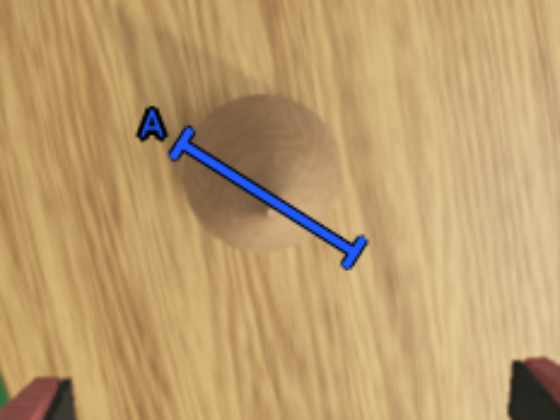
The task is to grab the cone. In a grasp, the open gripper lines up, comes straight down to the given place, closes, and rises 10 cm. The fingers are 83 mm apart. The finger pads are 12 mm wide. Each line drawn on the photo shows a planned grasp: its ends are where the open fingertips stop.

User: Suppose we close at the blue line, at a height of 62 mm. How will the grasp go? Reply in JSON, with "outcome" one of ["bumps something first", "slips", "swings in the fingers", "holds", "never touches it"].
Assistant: {"outcome": "holds"}
